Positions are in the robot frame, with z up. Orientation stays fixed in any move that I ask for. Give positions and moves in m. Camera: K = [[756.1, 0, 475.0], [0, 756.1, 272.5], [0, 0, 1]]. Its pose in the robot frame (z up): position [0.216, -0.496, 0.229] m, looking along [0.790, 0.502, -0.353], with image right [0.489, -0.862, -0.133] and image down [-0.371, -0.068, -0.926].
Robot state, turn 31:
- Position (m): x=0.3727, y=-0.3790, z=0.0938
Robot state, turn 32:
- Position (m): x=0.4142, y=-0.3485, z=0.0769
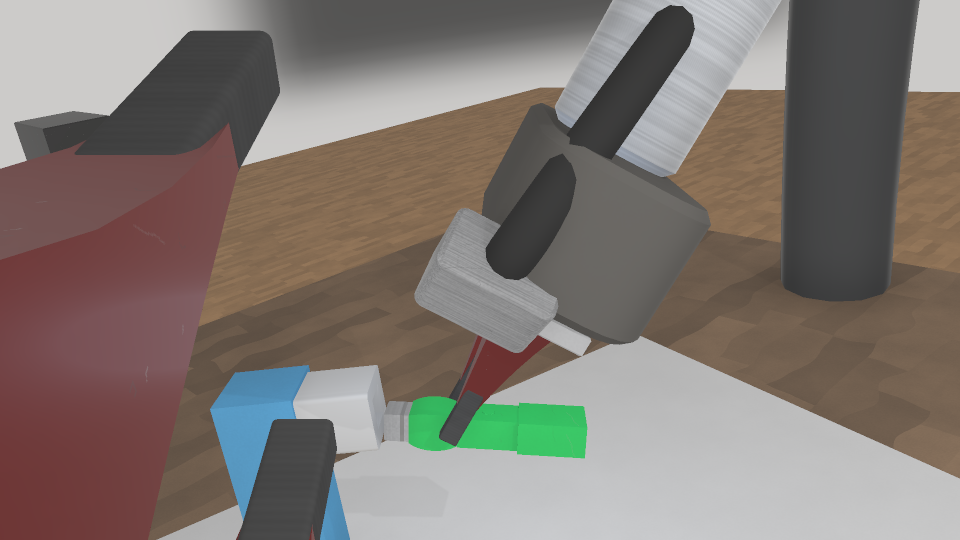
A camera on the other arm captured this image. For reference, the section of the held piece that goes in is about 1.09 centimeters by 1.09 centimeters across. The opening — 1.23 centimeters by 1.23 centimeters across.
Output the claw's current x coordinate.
0.4142 m
